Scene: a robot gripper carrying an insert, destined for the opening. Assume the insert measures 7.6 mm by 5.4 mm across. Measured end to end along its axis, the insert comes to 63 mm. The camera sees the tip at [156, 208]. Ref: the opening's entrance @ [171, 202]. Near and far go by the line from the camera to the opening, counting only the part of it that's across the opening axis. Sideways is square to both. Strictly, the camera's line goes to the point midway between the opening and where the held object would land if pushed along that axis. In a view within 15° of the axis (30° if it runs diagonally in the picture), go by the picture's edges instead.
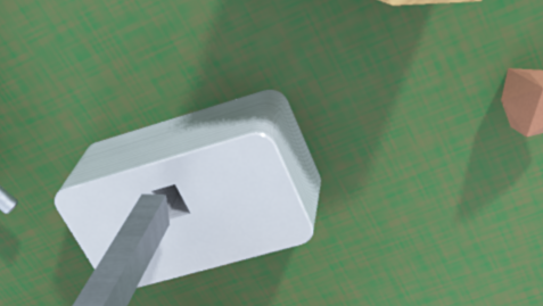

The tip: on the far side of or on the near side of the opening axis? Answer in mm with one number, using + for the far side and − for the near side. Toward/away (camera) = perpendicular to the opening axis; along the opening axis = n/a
-1.7

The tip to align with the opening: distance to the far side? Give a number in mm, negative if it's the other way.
+1.7

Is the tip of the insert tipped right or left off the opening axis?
right

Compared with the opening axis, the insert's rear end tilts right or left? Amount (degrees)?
left, 3°

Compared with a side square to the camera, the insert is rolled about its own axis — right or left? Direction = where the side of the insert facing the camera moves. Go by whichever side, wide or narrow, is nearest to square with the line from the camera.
left

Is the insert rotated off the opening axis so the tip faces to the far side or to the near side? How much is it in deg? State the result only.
0°

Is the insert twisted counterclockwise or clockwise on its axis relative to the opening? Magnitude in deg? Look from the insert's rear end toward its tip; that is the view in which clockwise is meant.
clockwise, 19°

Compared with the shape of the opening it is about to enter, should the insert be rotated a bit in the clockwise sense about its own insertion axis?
No
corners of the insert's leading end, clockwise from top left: [142, 192], [166, 194], [170, 223], [146, 222]
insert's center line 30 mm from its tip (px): [108, 292]
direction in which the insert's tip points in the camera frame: [0.09, -0.49, 0.87]
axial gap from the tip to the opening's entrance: 6.5 mm
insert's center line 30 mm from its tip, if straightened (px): [115, 295]
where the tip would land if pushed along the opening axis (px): [163, 192]
